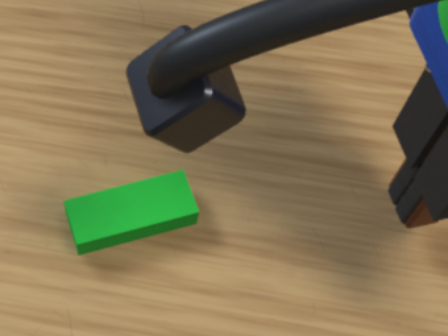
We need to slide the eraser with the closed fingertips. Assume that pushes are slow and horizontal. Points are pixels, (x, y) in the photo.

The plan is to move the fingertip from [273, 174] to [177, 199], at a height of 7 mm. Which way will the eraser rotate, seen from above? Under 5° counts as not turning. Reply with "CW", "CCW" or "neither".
neither
